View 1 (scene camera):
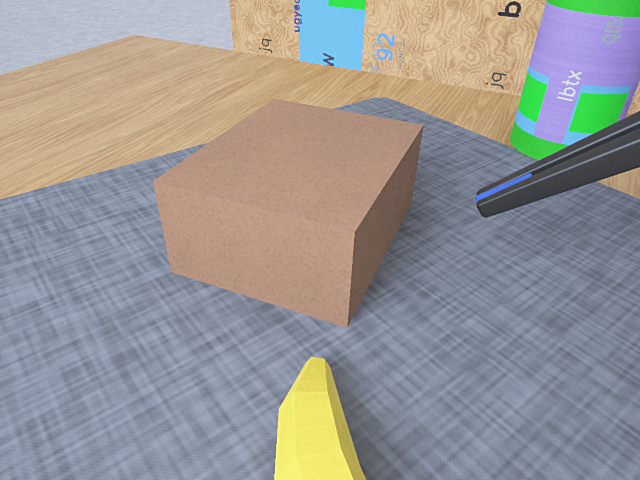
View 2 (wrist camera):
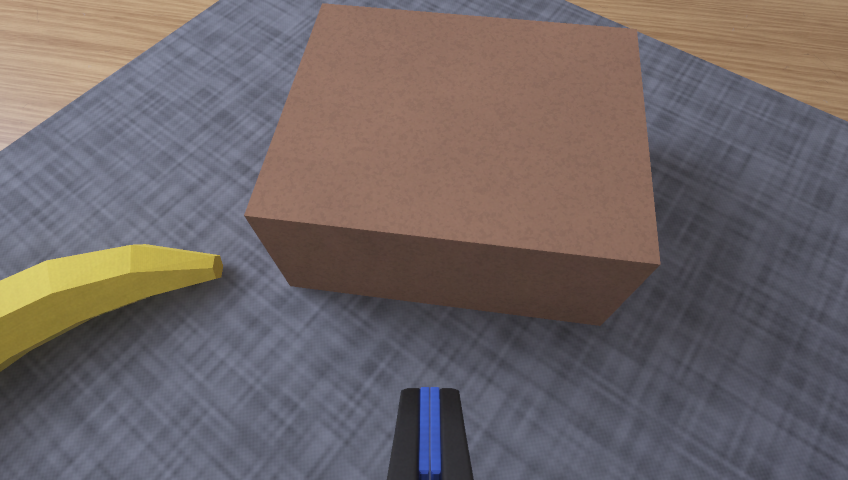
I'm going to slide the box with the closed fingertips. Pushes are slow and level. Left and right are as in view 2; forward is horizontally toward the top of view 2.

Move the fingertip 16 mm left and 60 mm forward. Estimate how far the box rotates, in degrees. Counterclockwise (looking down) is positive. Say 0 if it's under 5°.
-13

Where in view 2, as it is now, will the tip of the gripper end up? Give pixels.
[375, 189]

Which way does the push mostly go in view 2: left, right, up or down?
up

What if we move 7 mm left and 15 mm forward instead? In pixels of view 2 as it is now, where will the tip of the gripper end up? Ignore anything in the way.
[403, 335]

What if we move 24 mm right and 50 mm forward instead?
[511, 218]
